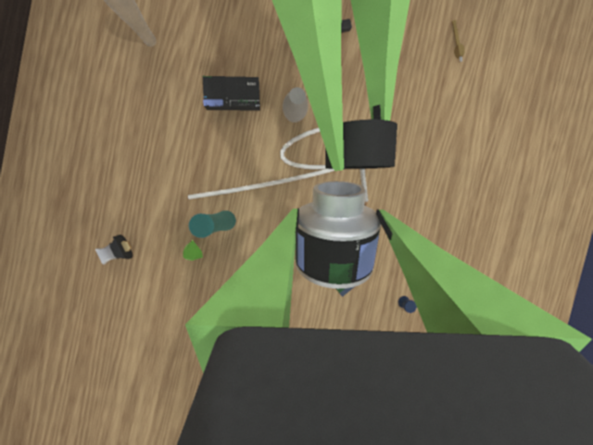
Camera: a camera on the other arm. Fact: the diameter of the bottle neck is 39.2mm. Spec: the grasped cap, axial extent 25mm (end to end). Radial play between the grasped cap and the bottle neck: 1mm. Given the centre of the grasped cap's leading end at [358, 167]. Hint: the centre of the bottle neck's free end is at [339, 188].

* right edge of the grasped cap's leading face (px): [394, 167]
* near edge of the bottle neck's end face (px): [337, 196]
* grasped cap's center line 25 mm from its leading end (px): [360, 128]
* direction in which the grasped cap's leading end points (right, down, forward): [0.01, 0.98, 0.18]
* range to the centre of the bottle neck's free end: 17.9 cm
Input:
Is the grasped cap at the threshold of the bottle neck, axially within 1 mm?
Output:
no
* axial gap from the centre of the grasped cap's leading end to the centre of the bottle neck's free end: 17.7 mm
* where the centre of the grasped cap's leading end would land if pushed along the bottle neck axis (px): [355, 192]
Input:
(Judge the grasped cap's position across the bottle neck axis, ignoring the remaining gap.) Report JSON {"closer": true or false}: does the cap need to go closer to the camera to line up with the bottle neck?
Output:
{"closer": false}
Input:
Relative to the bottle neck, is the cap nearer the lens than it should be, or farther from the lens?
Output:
Nearer
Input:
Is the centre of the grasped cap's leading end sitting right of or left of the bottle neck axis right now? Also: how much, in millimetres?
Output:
right, 12.3 mm
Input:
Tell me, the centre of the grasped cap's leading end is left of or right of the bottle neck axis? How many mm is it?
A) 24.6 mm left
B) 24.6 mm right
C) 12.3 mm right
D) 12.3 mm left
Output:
C
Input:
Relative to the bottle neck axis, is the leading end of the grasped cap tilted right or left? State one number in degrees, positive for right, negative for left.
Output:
3.7
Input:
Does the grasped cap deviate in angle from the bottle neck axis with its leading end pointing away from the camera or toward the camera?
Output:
toward
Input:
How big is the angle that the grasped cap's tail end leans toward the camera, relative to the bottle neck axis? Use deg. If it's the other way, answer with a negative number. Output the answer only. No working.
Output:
-15.4
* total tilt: 15.8°
